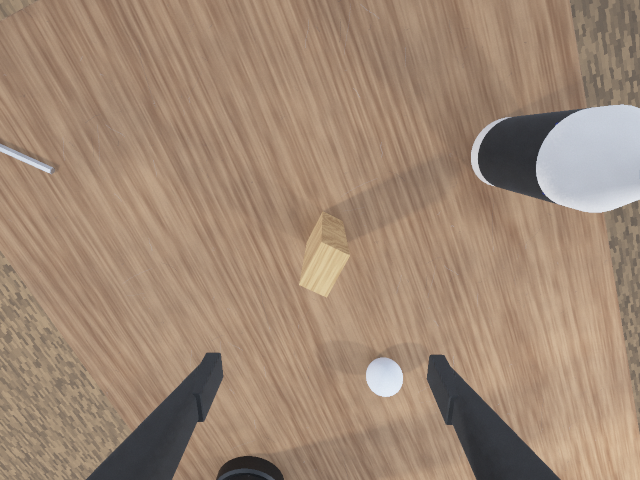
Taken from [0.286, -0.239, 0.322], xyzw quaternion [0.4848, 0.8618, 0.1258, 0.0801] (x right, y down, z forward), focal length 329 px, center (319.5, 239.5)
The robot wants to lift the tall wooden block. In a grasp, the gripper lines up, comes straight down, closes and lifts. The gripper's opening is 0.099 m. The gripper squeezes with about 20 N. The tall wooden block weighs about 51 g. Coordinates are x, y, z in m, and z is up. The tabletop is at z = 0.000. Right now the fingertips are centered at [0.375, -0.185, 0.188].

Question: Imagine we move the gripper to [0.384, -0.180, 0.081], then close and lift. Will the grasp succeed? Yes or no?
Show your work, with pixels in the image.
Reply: Open fingertips: [262, 288] and [385, 288]
Their height above the table: 0.081 m
Way in: clear.
The fingers overlap it by 0.021 m from their tips.
They only catch its edge, so the first finger pushes it aside.
Answer: No
